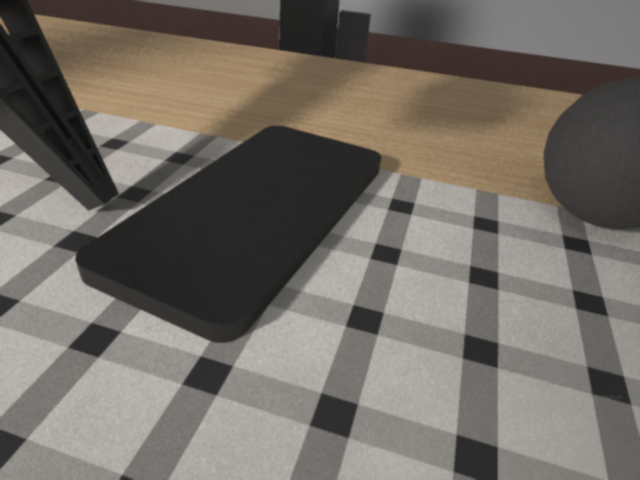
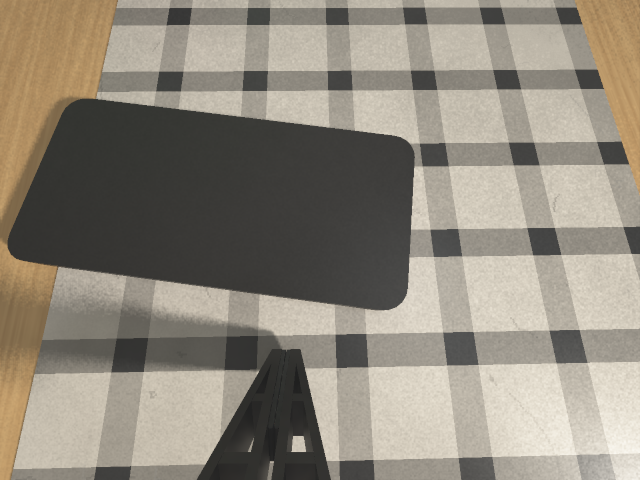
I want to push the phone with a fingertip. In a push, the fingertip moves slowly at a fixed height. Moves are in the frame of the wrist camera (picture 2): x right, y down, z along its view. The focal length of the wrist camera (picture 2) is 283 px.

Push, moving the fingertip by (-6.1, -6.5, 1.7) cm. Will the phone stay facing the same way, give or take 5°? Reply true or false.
false

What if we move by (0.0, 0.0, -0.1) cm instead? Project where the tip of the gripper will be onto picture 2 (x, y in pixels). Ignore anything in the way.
(286, 364)

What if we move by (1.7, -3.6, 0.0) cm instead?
(337, 255)

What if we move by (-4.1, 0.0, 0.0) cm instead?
(164, 362)

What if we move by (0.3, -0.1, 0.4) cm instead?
(295, 356)
